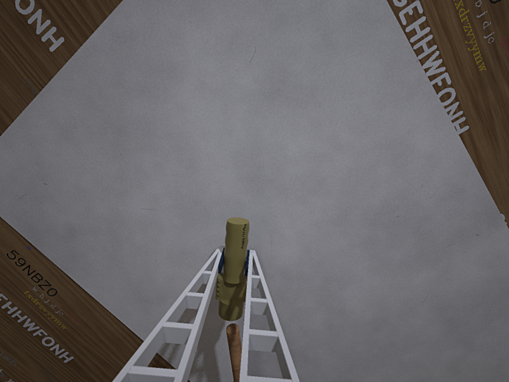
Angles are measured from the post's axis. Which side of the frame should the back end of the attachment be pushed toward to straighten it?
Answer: Left

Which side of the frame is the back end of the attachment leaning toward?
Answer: Right

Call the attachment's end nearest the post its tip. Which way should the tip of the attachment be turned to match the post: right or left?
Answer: Right

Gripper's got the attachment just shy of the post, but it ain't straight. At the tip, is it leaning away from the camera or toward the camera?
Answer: Toward

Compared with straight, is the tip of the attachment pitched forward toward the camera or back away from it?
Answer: The tip is pitched forward toward the camera.

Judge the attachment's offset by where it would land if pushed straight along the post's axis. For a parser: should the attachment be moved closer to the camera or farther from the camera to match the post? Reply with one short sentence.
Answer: It should be moved closer to the camera.

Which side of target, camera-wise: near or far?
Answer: Far.

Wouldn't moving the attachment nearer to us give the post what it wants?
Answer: Yes
